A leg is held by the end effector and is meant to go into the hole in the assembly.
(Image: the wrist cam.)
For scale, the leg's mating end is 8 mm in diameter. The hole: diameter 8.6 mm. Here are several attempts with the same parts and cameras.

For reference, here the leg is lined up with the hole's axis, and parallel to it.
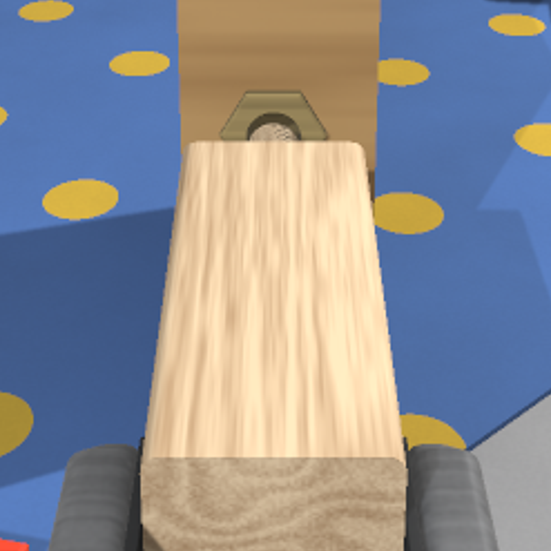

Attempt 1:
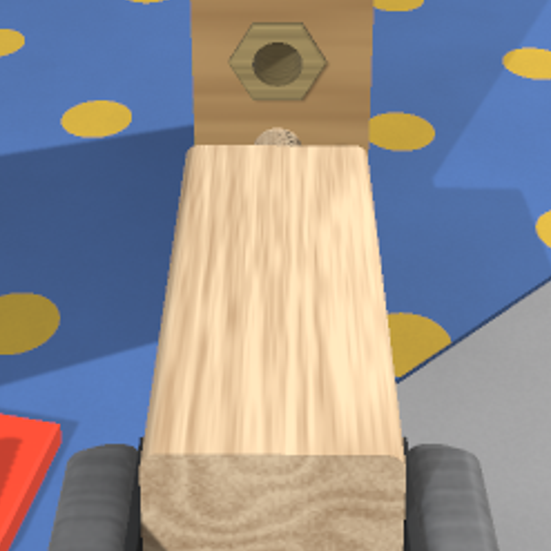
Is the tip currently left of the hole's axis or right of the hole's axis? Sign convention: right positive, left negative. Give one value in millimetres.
-0.1
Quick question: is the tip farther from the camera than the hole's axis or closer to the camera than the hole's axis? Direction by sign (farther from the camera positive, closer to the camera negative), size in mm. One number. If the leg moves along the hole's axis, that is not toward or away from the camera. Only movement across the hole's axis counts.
2.7
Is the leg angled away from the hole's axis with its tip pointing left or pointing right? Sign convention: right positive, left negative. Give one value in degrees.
0
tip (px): (277, 150)
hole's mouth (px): (277, 64)

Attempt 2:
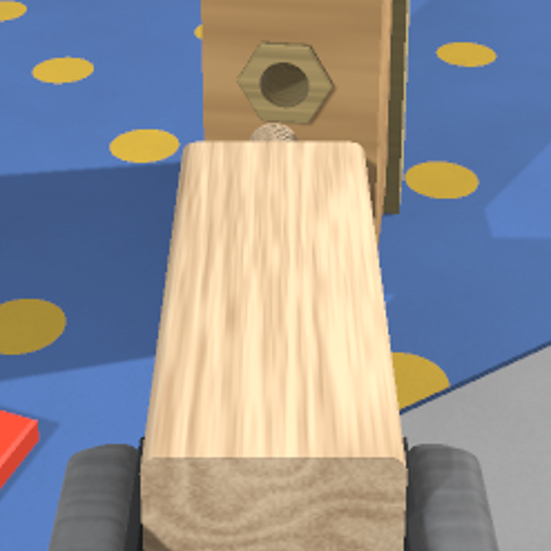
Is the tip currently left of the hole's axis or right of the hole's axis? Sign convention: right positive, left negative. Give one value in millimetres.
1.2
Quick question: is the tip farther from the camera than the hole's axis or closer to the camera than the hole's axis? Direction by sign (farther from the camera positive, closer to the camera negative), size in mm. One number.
-0.8
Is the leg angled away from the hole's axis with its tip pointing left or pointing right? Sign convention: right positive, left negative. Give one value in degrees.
-8
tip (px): (273, 144)
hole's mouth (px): (284, 85)

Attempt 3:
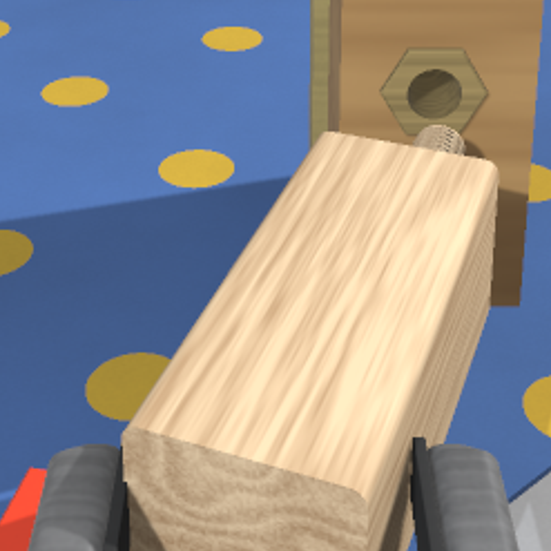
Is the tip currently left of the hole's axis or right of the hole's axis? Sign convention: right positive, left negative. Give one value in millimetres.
-1.2
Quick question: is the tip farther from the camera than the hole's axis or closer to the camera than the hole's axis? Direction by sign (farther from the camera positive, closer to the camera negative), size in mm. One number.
4.4
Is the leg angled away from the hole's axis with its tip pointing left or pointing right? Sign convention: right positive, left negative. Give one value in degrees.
20
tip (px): (440, 147)
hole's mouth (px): (434, 94)

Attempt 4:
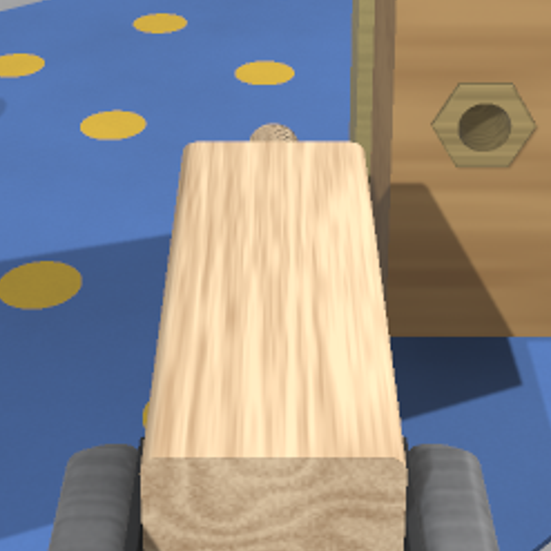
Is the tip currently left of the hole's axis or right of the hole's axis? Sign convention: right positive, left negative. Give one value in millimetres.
-33.2
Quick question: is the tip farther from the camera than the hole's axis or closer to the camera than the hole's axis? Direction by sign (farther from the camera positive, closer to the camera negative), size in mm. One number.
-7.0
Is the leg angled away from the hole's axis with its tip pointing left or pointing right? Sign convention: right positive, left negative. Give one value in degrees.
0
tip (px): (273, 144)
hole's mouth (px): (484, 127)
